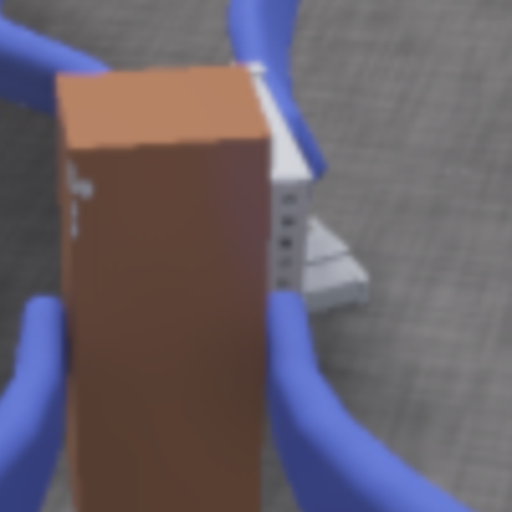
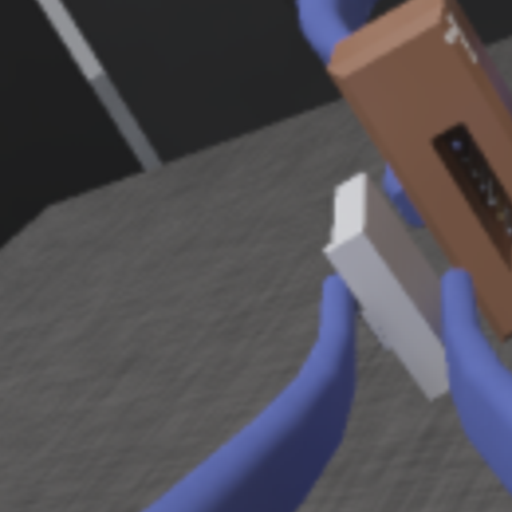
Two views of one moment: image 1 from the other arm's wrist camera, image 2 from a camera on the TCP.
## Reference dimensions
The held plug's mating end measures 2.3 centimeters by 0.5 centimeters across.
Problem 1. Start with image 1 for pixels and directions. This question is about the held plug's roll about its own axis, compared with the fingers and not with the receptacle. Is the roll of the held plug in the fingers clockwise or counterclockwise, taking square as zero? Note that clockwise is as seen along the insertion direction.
Counterclockwise
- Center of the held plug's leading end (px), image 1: x=283, y=274
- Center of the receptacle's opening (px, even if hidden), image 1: x=144, y=294
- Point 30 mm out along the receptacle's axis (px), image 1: x=113, y=153
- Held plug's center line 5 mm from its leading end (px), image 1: x=272, y=249
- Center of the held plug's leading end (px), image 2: x=394, y=243
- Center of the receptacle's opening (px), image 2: x=488, y=199
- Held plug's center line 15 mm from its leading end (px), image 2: x=395, y=285
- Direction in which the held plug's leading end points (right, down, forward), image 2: [-0.01, -0.34, 0.94]
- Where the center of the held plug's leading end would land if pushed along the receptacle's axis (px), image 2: x=394, y=242
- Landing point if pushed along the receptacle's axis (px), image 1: x=284, y=276

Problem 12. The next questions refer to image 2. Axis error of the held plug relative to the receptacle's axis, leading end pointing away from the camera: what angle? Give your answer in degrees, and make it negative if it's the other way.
1
